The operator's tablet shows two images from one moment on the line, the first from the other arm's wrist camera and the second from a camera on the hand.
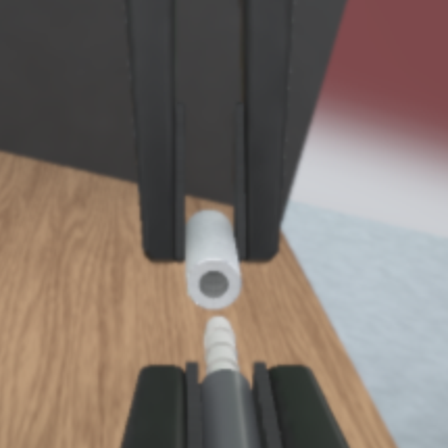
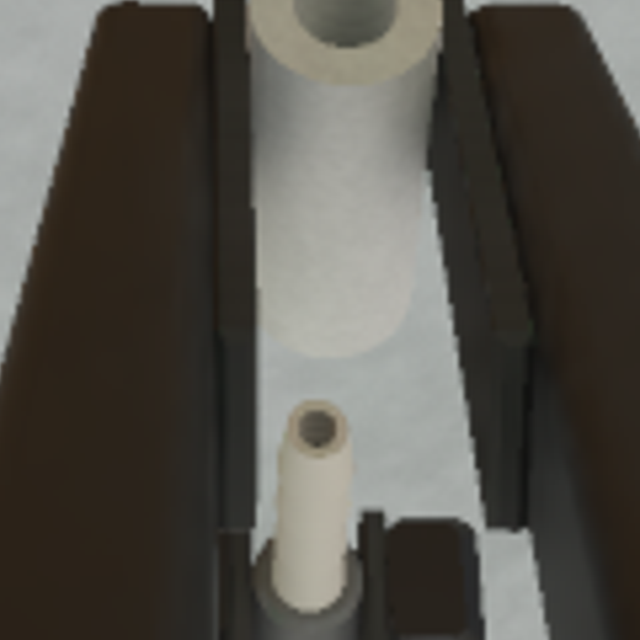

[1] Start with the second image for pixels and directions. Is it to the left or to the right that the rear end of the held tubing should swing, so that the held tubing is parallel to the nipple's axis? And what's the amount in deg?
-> 0°
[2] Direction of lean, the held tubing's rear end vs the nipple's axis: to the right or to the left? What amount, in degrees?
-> 0°
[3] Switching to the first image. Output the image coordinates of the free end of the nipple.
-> [218, 327]
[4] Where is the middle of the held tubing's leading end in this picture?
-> [213, 284]
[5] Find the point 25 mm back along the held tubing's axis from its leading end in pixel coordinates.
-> [209, 239]
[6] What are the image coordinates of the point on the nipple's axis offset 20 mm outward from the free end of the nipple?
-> [213, 282]
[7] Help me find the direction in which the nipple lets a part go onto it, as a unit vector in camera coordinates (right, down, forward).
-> [0.00, 0.26, -0.97]
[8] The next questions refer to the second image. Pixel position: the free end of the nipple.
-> [317, 428]
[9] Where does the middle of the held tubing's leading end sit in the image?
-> [327, 281]
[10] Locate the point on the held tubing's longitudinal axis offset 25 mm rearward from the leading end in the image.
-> [342, 48]
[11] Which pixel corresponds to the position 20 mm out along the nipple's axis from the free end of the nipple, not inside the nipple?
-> [327, 273]
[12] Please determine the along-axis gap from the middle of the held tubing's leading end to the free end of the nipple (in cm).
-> 1.9 cm
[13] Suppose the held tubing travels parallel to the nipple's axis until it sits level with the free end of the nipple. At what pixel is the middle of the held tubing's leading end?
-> [317, 428]
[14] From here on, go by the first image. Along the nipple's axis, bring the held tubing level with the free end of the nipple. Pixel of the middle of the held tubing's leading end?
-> [218, 327]
